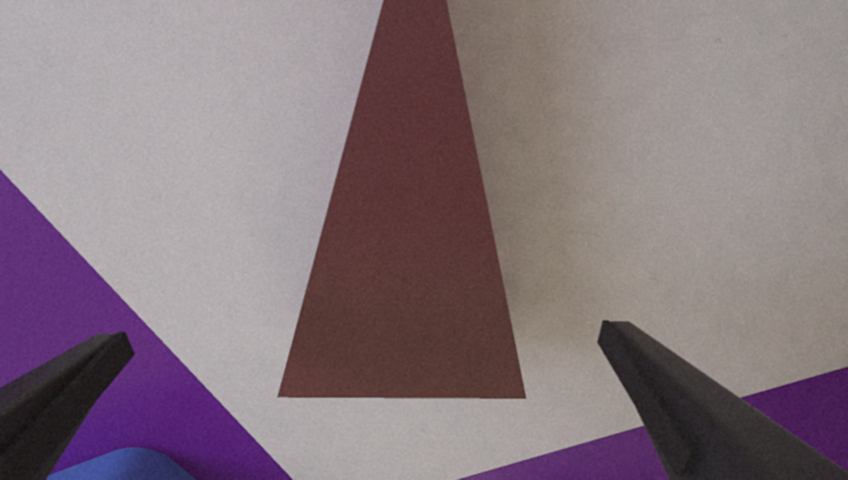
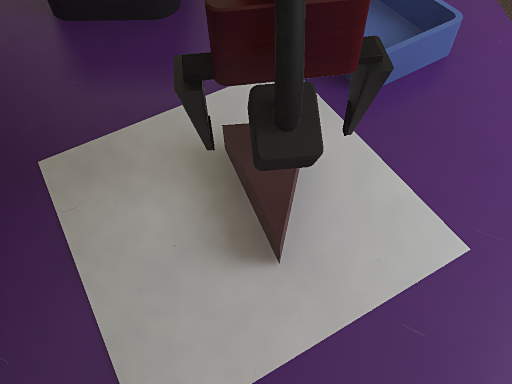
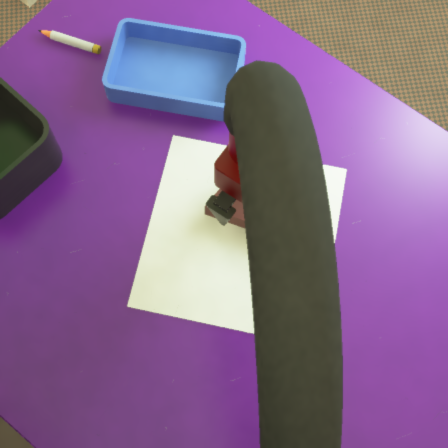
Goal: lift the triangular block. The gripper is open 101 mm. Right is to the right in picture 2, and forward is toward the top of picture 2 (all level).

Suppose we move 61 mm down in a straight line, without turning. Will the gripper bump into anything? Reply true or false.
true
